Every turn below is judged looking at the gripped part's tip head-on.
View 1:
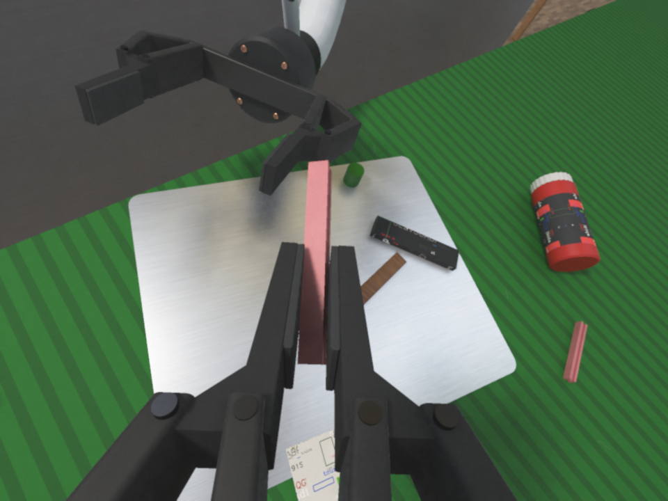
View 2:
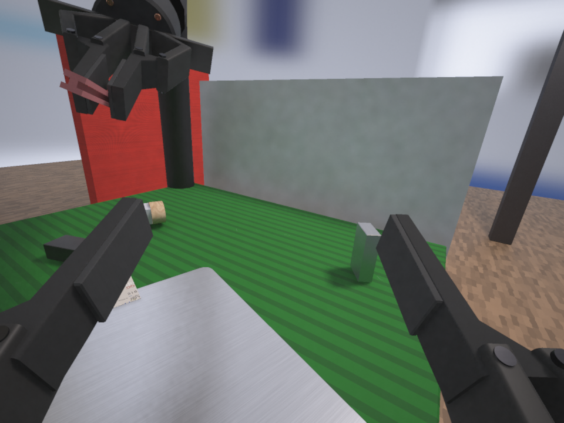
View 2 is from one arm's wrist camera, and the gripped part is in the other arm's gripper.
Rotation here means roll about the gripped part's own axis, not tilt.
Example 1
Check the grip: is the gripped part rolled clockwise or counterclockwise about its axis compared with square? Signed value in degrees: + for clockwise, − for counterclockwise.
+14

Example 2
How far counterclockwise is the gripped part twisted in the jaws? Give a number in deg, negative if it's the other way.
-14

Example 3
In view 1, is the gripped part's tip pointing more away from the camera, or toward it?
away
